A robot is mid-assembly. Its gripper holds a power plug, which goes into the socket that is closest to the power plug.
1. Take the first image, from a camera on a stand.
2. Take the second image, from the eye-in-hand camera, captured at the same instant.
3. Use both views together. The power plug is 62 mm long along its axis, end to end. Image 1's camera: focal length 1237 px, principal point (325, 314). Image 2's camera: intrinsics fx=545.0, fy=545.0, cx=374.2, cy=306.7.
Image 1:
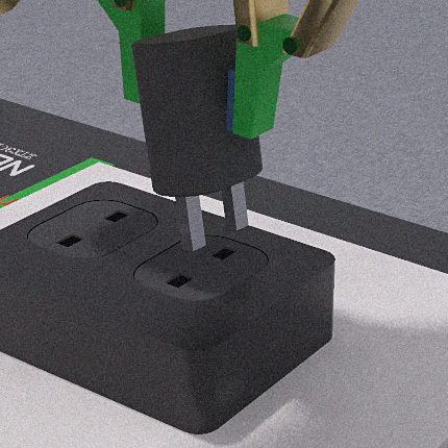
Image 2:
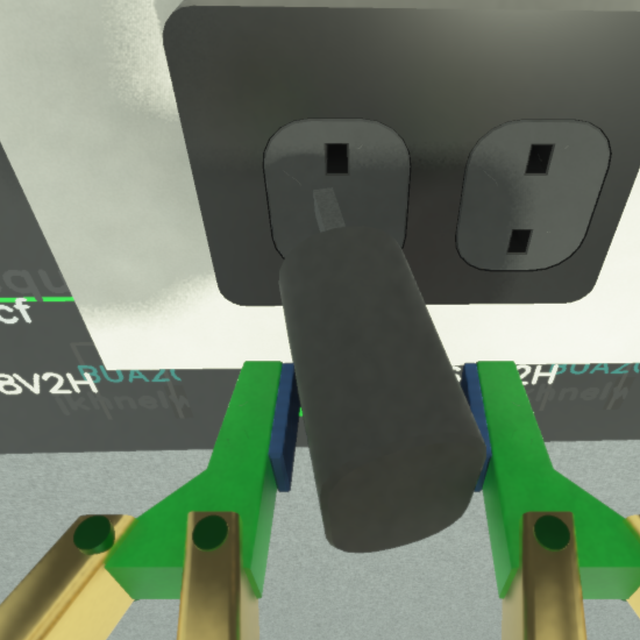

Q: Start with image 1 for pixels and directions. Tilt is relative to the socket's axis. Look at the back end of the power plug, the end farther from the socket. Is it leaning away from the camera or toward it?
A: Away
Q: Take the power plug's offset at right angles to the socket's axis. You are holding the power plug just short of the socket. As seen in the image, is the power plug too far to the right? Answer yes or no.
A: Yes
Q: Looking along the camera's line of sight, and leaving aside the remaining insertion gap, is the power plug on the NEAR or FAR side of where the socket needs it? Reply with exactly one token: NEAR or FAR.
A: FAR
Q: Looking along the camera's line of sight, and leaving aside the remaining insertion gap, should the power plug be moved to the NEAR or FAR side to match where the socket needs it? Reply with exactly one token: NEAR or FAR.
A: NEAR
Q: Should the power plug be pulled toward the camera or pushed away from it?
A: pulled
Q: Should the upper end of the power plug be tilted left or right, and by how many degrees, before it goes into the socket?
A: Right, 6 degrees
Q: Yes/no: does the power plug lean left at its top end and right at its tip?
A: yes
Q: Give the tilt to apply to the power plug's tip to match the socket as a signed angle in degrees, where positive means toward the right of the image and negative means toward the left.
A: -6°
